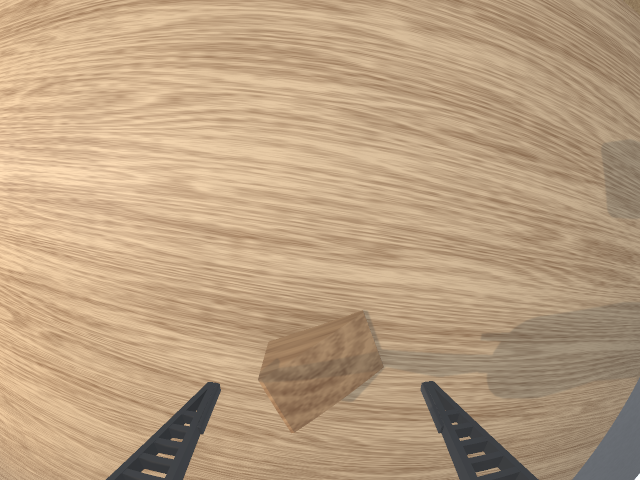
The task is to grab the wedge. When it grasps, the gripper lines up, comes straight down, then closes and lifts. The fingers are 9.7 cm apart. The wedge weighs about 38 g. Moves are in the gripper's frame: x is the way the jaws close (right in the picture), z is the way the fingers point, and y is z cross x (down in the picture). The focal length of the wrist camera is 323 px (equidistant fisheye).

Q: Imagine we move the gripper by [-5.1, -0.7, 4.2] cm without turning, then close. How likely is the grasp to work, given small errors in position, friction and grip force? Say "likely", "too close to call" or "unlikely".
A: unlikely
